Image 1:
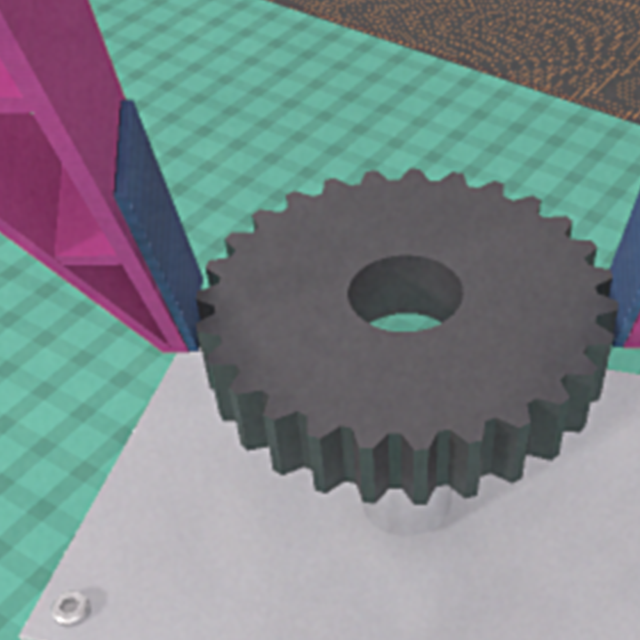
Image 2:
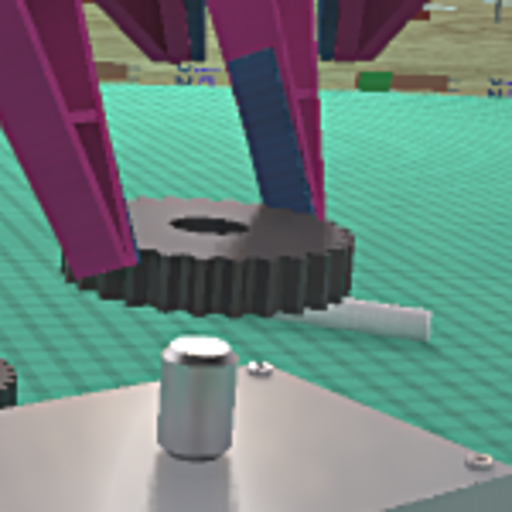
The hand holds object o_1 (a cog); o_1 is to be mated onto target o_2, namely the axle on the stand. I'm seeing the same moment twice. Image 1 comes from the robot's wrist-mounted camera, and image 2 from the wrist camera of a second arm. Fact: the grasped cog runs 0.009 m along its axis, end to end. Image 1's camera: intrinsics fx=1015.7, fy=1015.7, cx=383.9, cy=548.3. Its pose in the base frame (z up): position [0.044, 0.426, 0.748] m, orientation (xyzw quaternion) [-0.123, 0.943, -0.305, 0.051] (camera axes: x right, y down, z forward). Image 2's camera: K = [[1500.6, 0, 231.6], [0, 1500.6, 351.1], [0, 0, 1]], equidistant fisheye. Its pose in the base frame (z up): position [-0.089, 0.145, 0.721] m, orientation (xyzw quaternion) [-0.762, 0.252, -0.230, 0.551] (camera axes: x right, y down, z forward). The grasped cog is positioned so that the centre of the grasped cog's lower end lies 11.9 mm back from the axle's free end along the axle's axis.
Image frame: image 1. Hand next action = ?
It's lined up and straight, so push it straight on.
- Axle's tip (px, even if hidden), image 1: (406, 417)
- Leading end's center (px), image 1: (405, 350)
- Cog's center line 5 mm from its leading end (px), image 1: (405, 319)
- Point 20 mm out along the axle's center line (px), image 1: (405, 300)
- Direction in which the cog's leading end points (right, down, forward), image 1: [0.02, 0.59, 0.81]
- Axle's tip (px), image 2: (200, 346)
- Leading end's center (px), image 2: (205, 278)
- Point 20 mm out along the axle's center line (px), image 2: (208, 232)
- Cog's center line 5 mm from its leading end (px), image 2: (207, 250)
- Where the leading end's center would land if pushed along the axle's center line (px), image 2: (201, 346)
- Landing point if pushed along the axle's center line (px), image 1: (406, 417)
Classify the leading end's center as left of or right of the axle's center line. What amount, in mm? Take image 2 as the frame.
0.1 mm right
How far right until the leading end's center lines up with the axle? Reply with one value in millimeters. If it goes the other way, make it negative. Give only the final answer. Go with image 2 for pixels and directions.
-0.1
